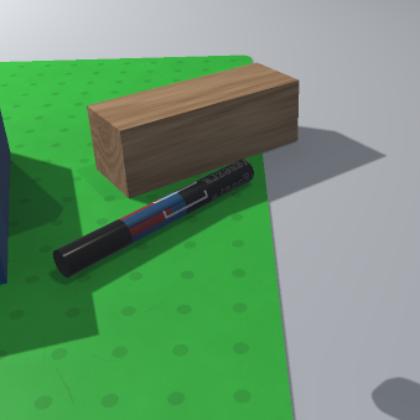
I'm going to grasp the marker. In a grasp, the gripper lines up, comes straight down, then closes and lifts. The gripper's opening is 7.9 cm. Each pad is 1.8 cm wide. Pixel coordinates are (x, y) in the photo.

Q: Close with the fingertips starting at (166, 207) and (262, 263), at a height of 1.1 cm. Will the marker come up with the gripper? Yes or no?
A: No
